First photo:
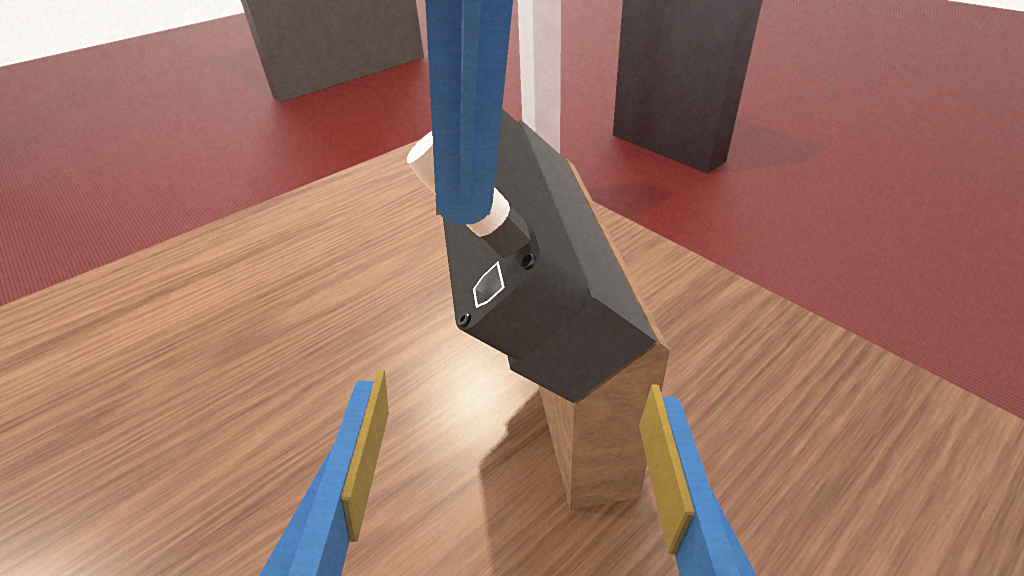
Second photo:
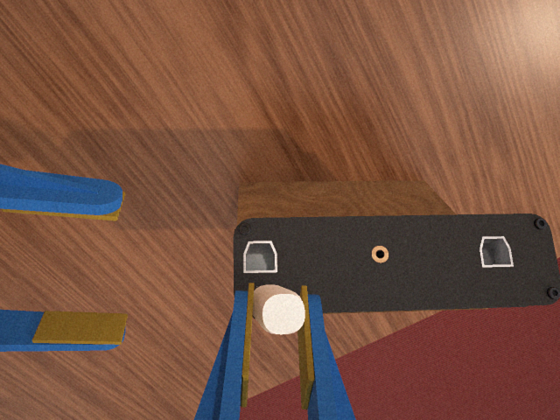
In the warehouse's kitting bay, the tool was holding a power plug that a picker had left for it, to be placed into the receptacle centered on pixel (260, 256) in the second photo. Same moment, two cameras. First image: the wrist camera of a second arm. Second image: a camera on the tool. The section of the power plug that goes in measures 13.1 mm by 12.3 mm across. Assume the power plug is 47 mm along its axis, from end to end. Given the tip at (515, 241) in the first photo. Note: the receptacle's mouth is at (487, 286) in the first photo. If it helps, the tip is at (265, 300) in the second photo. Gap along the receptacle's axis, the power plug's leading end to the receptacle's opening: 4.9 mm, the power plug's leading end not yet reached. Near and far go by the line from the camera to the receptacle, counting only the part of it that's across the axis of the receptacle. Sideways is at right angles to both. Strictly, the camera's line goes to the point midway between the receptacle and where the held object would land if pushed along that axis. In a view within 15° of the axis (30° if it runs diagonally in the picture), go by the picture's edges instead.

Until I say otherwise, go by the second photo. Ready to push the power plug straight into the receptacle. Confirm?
Not yet. Swing the power plug's back end 6 degrees left and 7 degrees up in the image, pivoting on its tip. Move the power plug 2.5 mm left and 20.1 mm up in the image. Then push it straight in.
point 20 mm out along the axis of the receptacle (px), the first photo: (446, 260)
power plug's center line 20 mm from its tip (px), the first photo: (478, 204)
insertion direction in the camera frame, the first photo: [0.70, 0.46, 0.55]
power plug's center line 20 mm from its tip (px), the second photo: (272, 305)
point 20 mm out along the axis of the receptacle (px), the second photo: (261, 250)
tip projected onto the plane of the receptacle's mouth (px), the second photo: (265, 300)
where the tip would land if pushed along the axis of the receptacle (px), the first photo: (524, 248)
